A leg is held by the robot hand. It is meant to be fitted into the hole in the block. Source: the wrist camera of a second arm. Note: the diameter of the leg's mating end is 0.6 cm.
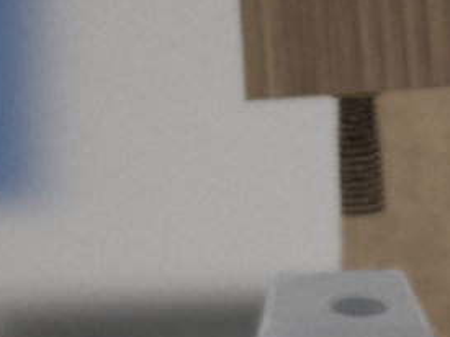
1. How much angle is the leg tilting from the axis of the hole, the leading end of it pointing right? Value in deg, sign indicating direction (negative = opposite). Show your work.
Leading end at (363, 213)
20 mm back along its center line: (353, 41)
If it were straight, that would be at (365, 40)
The difference has a component of 12.4 px left
At about 8.83 px/mm, that's 12.4 / 8.83 = 1.4 mm
Its tail end leans asin(1.4 / 20) = 4° that way, so its leading end points right
So: 4
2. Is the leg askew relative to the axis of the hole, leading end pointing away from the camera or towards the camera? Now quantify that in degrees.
Towards, 1 deg
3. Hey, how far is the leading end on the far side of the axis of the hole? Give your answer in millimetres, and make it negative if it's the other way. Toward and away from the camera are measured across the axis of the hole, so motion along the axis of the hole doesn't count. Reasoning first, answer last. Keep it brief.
Leading end at (363, 213), hole at (359, 303)
Gap along the axis ≈ 10.3 mm
Pushed straight in, it lands at (362, 294)
Its miss has a component of 9.8 px away from the camera
Scale that way ≈ 2.89 px/mm
Offset = 9.8 / 2.89 = 3.4 mm
So: 3.4
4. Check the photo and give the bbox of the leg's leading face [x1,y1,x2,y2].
[339, 209, 387, 218]
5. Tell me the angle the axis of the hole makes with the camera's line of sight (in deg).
69 deg
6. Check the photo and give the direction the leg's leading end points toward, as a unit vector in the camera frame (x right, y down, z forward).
[0.07, 0.97, 0.22]
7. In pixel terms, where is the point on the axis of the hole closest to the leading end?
(360, 220)
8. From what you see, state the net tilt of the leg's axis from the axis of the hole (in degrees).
4 deg
